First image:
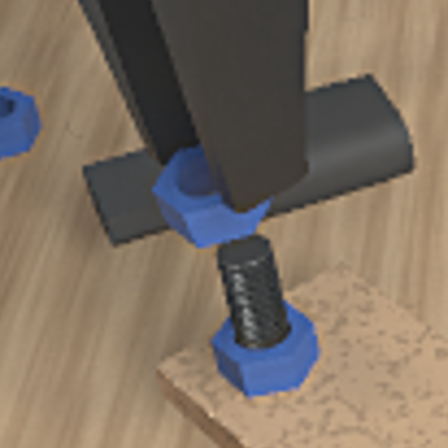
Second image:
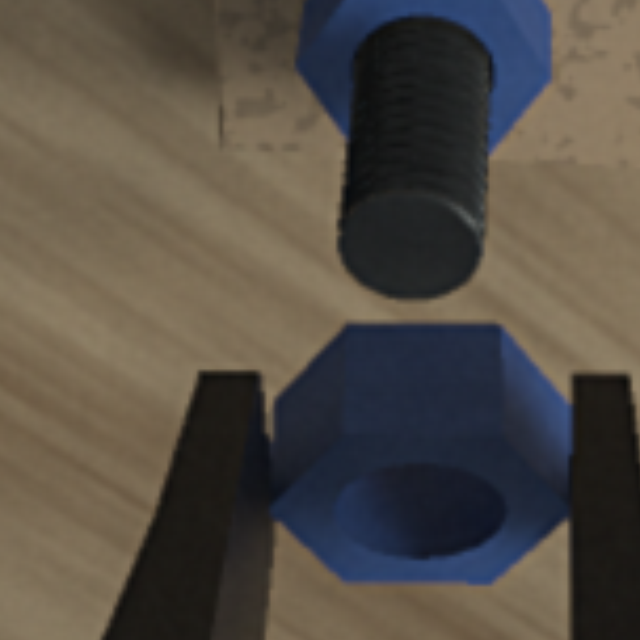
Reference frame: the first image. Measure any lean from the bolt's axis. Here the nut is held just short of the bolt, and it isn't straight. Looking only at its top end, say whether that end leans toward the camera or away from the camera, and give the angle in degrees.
Toward the camera, 6°

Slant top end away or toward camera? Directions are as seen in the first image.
away

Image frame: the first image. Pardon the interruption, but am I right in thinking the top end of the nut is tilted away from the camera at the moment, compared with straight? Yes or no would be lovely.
No

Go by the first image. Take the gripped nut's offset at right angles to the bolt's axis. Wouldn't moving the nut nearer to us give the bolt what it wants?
No

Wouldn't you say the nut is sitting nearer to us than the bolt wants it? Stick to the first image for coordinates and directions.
Yes

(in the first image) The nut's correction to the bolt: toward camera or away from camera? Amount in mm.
Away from camera, 2.0 mm.

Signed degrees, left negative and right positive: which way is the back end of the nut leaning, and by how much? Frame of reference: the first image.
-7°

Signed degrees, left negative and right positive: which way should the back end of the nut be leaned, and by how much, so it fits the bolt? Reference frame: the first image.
+7°

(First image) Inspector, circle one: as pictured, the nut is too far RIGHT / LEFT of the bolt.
Left

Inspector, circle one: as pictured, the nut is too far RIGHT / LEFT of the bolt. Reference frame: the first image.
Left

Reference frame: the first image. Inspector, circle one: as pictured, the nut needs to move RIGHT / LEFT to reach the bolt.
Right
